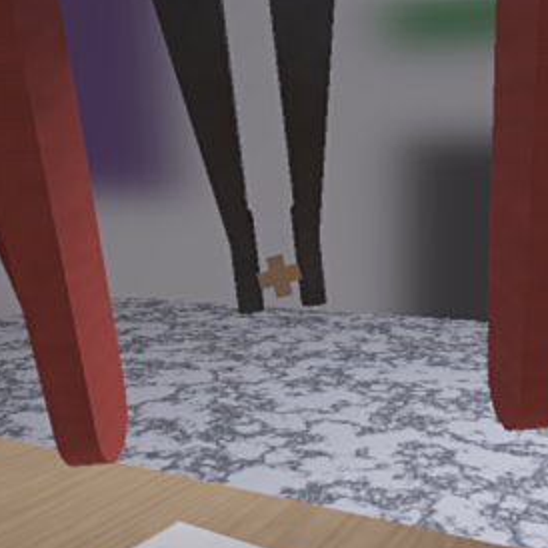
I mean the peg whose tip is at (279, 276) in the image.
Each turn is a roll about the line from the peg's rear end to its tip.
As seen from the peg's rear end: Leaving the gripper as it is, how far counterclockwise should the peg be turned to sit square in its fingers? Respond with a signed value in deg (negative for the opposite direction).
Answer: 8
